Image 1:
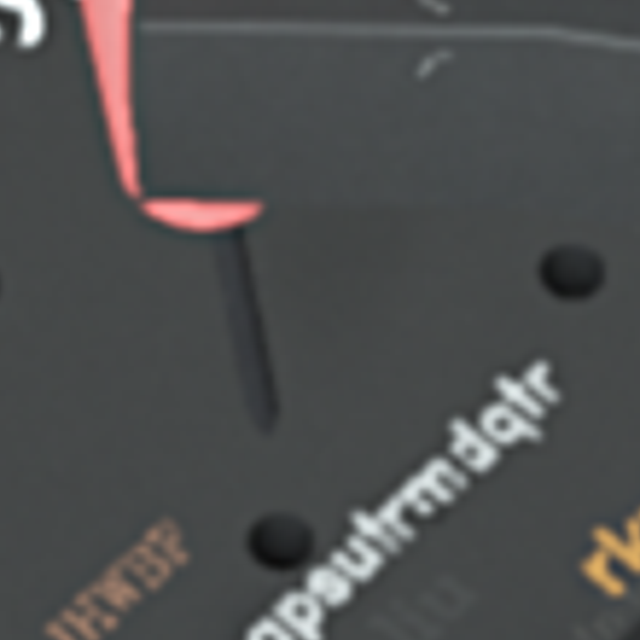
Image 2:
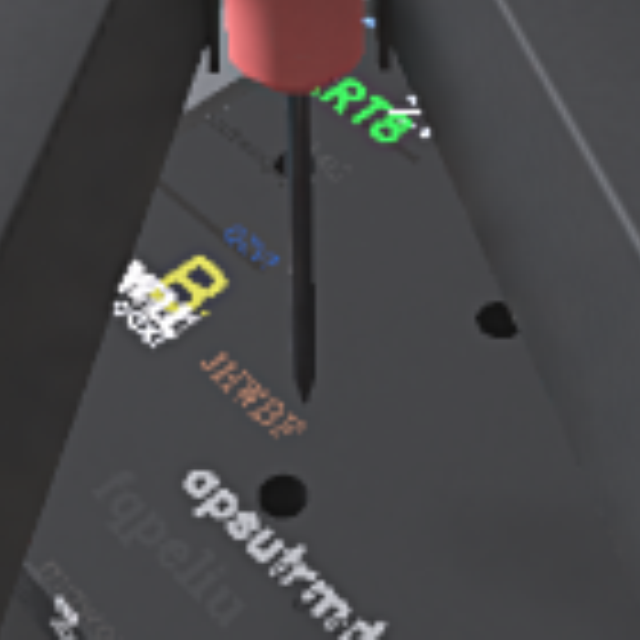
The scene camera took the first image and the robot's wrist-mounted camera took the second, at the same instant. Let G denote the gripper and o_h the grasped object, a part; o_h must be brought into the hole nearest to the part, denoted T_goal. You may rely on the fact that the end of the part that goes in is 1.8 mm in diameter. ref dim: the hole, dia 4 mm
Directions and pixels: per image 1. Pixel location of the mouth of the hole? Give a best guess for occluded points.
[281, 541]
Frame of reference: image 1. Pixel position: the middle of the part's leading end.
[268, 434]
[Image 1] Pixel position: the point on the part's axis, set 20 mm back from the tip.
[231, 255]
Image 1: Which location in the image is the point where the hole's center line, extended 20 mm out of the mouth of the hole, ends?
[289, 363]
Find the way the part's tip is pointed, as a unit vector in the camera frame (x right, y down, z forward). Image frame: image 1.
[0.16, 0.51, 0.84]
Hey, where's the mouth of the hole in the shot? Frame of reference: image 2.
[283, 496]
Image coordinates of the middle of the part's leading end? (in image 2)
[304, 403]
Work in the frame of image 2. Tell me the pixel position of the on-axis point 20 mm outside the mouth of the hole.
[279, 307]
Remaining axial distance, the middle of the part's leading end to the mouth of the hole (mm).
9.2 mm
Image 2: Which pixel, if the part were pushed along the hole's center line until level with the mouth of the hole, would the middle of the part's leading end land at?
[306, 487]
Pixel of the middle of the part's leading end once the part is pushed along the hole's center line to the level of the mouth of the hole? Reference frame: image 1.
[265, 515]
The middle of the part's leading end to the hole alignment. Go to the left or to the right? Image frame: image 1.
right
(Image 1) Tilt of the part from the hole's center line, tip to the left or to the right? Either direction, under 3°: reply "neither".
right
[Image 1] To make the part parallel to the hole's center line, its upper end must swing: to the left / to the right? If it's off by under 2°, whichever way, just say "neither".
right
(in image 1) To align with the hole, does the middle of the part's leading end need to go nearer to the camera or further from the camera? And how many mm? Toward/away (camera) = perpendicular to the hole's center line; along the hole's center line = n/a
nearer, 1.7 mm
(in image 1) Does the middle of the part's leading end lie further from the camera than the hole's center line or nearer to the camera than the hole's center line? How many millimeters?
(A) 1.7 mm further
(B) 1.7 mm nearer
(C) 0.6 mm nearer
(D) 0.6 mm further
A
